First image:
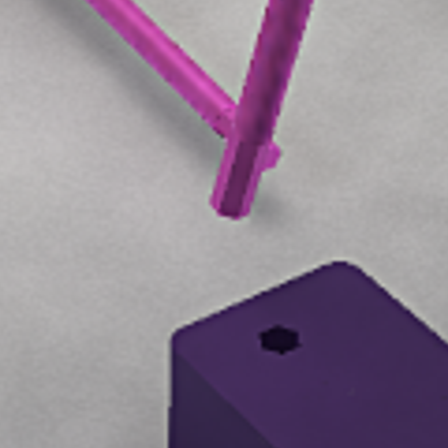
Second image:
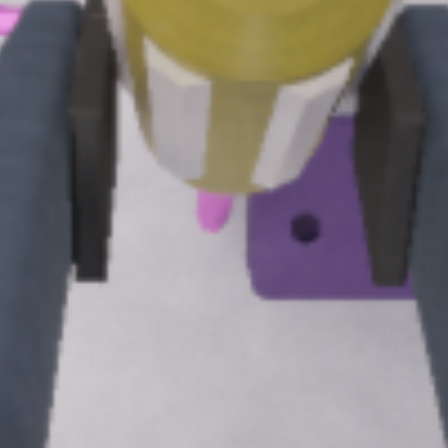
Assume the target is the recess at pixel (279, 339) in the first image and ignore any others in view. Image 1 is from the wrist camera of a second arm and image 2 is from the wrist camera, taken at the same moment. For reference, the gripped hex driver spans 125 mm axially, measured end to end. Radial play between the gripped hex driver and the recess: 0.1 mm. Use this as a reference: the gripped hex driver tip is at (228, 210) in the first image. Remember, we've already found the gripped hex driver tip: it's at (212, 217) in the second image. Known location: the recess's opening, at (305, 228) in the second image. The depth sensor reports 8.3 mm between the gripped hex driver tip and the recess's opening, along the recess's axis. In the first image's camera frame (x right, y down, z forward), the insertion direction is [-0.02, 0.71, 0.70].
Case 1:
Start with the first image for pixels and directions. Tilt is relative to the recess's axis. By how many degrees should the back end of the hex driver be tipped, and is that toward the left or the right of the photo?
13°, toward the left.
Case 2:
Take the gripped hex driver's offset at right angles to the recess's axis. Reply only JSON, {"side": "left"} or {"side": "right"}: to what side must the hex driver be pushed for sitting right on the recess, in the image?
{"side": "right"}
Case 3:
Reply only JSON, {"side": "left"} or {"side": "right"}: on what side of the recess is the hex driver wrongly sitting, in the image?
{"side": "left"}
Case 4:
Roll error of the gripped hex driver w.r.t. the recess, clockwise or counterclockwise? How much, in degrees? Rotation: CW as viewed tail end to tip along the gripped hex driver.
Hard to tell from this view: probably between 5 degrees counterclockwise and 37 degrees counterclockwise. A closer look or another angle would help.
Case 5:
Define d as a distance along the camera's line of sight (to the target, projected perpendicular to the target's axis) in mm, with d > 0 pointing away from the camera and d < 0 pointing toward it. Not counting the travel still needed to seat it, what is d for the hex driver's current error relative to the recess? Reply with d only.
12.9
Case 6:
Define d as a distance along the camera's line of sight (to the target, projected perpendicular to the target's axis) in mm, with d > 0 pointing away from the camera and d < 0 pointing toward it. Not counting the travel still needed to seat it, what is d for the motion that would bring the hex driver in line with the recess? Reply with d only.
-12.9
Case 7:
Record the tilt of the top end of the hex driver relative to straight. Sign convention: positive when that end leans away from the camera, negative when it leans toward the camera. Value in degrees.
10°
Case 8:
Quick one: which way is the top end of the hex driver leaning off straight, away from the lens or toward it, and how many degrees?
Away from the lens, 10°
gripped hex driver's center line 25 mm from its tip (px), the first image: (286, 15)
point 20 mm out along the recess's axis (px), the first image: (288, 200)
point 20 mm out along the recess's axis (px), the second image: (318, 251)
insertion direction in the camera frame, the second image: [0.01, 0.01, 1.00]
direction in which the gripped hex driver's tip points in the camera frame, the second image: [0.00, 0.29, 0.96]
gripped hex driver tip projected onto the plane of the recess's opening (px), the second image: (211, 209)
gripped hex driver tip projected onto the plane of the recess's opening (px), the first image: (226, 266)
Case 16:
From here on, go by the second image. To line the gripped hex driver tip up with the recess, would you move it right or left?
right
